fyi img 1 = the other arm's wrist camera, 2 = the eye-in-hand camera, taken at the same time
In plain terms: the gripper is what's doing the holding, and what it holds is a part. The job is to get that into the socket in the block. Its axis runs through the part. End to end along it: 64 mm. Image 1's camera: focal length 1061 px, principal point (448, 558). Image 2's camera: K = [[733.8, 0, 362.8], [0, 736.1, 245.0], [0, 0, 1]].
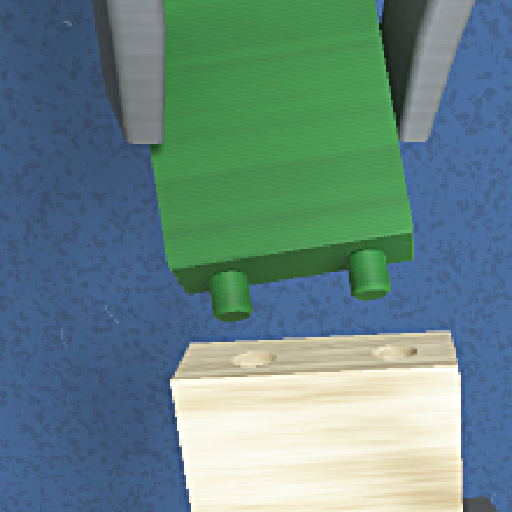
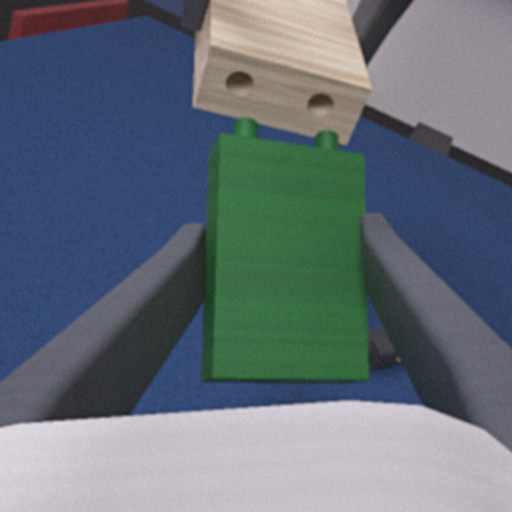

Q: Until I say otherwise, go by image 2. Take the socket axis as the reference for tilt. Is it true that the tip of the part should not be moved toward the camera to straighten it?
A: Yes
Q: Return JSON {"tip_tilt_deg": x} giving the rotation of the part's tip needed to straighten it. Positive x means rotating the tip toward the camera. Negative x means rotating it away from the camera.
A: {"tip_tilt_deg": -33}
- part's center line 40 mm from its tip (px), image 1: (264, 64)
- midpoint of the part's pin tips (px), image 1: (303, 305)
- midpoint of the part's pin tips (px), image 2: (287, 127)
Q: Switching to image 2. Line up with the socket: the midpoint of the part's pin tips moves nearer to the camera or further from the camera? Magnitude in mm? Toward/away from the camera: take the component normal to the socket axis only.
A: nearer, 6 mm
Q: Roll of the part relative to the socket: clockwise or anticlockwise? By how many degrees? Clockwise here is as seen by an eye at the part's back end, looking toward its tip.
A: anticlockwise, 1°
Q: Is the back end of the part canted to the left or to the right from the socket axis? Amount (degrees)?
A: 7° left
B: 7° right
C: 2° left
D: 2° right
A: A
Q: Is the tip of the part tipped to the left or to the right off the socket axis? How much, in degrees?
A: right, 7°
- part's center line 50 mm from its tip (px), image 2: (286, 320)
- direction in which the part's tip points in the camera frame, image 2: [-0.02, -0.97, 0.24]
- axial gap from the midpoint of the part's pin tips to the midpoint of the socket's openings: 7 mm
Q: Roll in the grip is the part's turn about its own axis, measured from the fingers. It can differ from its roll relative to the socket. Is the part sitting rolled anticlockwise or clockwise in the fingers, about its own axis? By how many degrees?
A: clockwise, 22°
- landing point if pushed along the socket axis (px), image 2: (285, 113)
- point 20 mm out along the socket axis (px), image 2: (286, 138)
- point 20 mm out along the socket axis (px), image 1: (312, 223)
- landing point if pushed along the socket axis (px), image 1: (307, 346)
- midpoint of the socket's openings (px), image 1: (324, 355)
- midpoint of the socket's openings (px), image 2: (280, 94)
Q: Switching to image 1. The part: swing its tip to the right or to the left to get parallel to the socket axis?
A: left
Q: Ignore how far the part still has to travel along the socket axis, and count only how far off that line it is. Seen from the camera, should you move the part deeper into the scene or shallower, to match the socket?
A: Shallower
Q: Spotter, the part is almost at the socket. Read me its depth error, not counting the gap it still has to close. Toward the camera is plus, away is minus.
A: -5 mm
